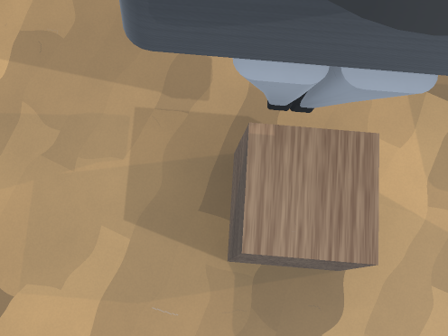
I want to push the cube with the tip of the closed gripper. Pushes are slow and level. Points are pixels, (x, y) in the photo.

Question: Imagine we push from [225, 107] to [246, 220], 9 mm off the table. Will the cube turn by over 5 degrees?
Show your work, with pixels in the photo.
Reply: In the photo, it goes mostly down.
The center of mass is at [297, 202]. Projected to the push's height, it's at [289, 207].
The push's line passes left of the center of mass.
Pushing down, left of the center of mass, turns it counterclockwise.
Answer: Yes.
